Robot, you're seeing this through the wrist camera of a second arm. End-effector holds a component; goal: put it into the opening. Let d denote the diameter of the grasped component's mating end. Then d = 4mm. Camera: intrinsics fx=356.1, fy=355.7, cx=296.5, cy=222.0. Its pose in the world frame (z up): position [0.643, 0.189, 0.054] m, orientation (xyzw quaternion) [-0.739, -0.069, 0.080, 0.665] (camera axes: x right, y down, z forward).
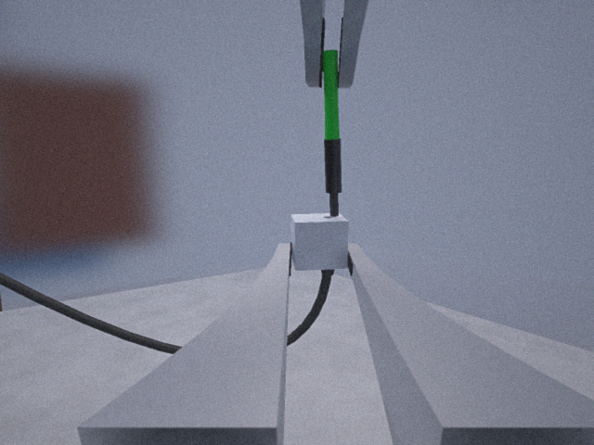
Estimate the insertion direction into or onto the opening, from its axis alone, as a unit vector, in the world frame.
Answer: [-0.04, 0.10, -0.99]
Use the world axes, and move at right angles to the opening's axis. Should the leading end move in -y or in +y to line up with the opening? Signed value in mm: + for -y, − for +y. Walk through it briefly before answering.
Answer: Move right ≈ -2.9 mm, along [0.99, 0.11, -0.03]
Move away from the camera ≈ 1.4 mm, along [-0.11, 0.99, 0.11]
y: -2.9 × 0.11 + 1.4 × 0.99 = 1.1 mm
=> -1.1
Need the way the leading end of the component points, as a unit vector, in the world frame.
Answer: [-0.01, 0.17, -0.99]
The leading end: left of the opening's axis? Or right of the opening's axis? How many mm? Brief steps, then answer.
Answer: Leading end at (334, 215), opening at (328, 217)
Gap along the axis ≈ 1.0 mm
Pushed straight in, it lands at (334, 217)
Its miss has a component of 6.3 px right
Scale that way ≈ 2.19 px/mm
Offset = 6.3 / 2.19 = 2.9 mm
=> 2.9 mm right
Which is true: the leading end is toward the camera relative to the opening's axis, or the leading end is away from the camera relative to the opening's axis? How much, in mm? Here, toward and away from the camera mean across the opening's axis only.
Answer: Hard to tell from this view: somewhere between 7.0 mm toward and 3.0 mm away. A closer look or another angle would help.
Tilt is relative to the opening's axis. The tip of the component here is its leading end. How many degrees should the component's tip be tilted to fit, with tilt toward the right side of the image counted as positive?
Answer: -2°
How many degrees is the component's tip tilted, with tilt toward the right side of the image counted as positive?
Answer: 2°
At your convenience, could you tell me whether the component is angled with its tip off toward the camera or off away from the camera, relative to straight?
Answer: Away
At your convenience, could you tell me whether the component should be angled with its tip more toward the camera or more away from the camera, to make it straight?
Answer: Toward
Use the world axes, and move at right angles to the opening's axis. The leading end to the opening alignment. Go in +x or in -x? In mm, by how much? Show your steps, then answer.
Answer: Move right ≈ -2.9 mm, along [0.99, 0.11, -0.03]
Move away from the camera ≈ 1.4 mm, along [-0.11, 0.99, 0.11]
x: -2.9 × 0.99 + 1.4 × -0.11 = -3.0 mm
=> 3.0 mm -x
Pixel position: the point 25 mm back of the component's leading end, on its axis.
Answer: (332, 160)
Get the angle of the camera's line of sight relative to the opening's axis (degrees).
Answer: 79
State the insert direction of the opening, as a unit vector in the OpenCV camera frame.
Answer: [0.01, 0.98, 0.21]
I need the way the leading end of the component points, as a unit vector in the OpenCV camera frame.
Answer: [0.05, 0.96, 0.27]
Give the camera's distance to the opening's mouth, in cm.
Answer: 16.5 cm
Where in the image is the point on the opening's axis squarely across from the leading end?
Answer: (328, 215)
